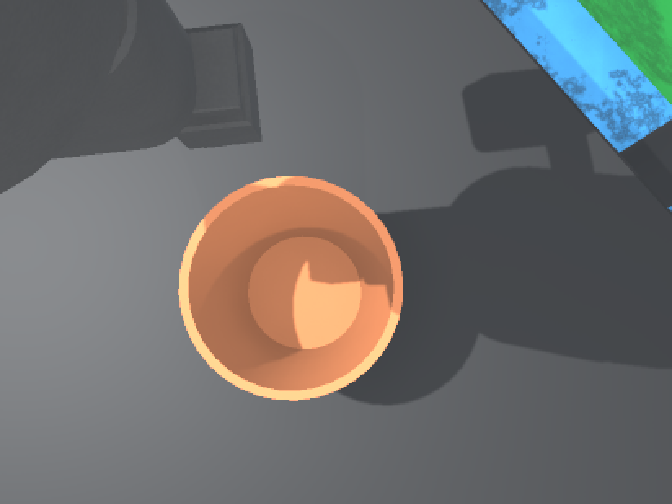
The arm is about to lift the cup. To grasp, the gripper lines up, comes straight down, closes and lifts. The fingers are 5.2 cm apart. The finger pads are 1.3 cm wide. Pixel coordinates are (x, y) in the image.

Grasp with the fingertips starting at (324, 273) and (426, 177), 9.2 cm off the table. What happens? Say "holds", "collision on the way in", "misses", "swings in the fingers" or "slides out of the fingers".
misses
